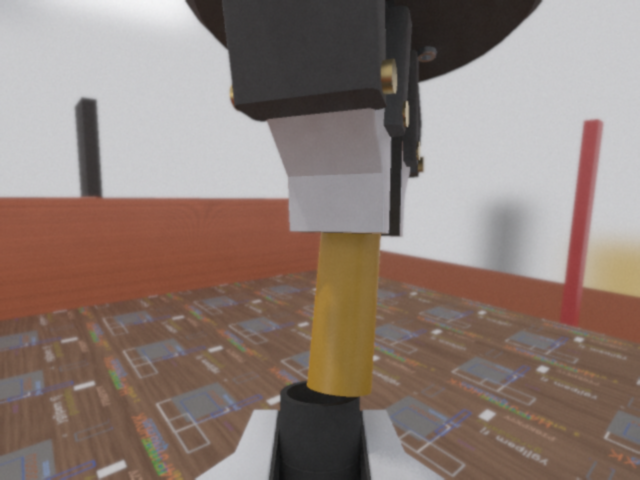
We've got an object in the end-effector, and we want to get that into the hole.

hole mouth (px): (320, 391)
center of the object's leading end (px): (339, 387)
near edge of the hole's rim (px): (319, 403)
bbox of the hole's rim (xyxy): [286, 381, 353, 403]
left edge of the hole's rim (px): (286, 391)
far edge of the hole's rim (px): (320, 381)
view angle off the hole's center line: 72°
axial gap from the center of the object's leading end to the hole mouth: 2.4 mm
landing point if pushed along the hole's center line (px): (339, 399)
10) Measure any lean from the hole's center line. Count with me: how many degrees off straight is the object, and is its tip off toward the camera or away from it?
5 degrees, toward the camera.
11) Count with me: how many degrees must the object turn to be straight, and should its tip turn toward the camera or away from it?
5 degrees, away from the camera.
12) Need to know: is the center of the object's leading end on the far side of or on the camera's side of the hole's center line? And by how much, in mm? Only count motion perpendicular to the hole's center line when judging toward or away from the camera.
camera's side, 5.0 mm
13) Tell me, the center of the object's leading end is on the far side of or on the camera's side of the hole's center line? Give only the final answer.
camera's side
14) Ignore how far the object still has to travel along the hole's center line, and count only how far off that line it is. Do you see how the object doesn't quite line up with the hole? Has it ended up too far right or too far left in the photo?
It's ended up too far right.
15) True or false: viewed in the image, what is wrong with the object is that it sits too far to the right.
True
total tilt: 7°
